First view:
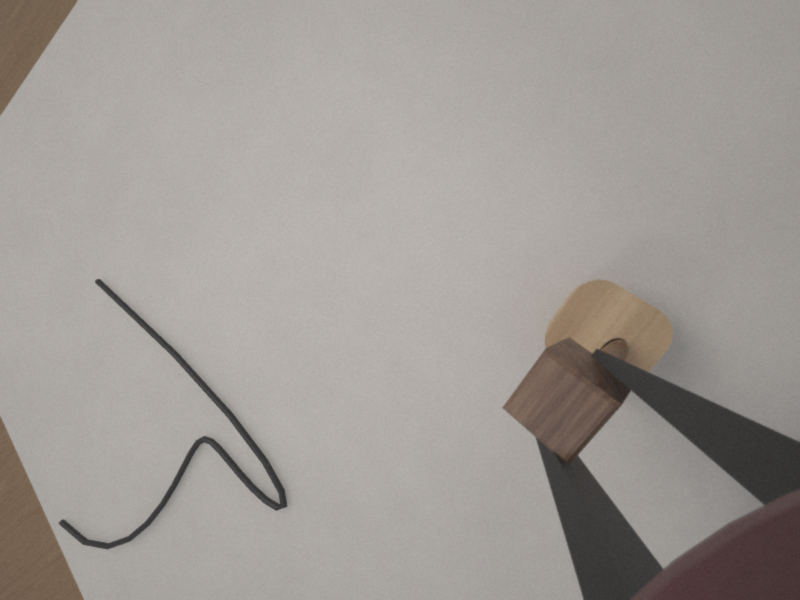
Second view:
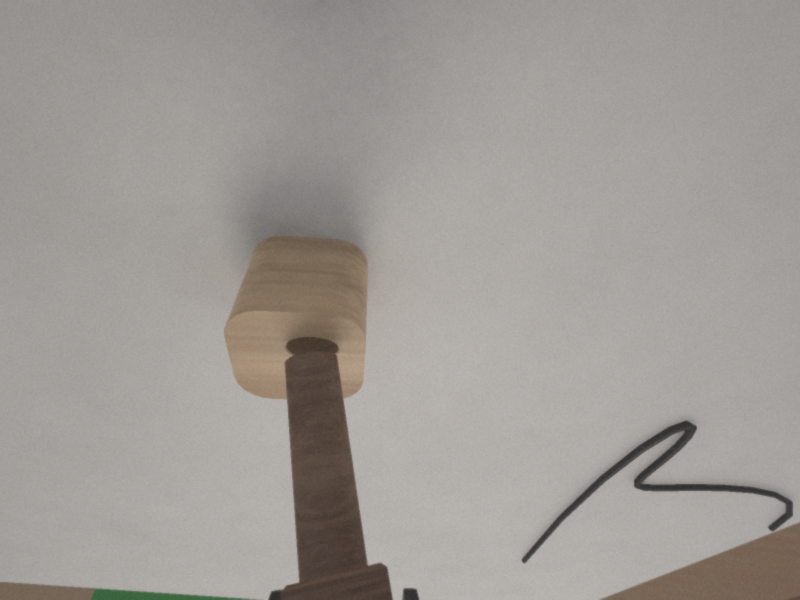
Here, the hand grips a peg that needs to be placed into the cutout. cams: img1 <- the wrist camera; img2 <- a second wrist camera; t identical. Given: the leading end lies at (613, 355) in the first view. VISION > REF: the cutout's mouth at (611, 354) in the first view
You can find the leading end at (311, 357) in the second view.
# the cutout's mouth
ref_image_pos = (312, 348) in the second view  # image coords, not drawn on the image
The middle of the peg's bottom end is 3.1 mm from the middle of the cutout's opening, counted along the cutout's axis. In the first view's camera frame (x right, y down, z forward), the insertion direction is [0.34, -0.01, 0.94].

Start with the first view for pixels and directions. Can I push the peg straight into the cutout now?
No. Swing the peg's back end 16 deg right and 3 deg up in the image, pivoting on its leading end. Then slide it straight in.

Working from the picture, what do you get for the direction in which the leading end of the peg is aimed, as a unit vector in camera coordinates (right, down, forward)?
[0.59, -0.06, 0.81]

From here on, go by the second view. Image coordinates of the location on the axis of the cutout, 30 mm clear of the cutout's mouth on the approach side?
(296, 450)

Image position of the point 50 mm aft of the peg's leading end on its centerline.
(334, 573)

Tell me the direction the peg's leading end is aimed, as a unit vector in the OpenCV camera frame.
[-0.21, -0.80, 0.56]

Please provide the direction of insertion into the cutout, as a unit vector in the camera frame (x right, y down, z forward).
[-0.04, -0.67, 0.74]

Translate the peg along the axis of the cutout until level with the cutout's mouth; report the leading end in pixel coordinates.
(312, 348)

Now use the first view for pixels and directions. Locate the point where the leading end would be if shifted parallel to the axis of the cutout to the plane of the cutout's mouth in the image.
(611, 354)
